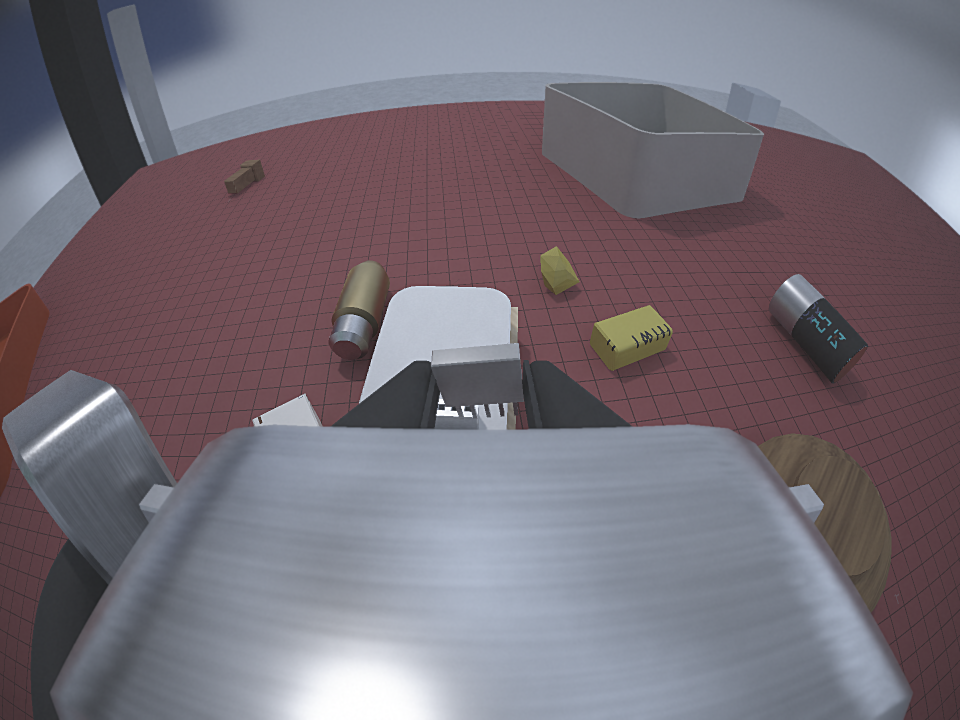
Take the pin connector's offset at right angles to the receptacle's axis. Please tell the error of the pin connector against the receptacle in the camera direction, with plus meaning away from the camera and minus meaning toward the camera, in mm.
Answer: -4.6 mm
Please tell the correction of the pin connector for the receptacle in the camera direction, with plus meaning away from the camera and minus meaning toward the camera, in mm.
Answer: +4.6 mm
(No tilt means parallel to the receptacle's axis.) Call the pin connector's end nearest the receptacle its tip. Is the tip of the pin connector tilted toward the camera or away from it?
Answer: away
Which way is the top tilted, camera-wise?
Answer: Toward the camera.
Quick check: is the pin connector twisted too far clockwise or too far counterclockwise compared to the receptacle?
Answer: counterclockwise
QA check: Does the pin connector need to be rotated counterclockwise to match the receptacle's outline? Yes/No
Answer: No
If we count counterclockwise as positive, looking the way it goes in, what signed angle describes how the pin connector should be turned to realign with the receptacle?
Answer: -4°
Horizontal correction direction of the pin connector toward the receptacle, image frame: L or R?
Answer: L
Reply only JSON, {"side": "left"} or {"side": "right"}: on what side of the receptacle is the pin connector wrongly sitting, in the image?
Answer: {"side": "right"}
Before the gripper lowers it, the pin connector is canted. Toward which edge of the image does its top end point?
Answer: Left
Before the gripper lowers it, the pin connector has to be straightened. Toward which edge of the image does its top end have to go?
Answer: Right
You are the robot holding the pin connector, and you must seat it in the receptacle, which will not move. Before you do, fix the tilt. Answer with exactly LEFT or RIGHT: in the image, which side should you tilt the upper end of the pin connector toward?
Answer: RIGHT
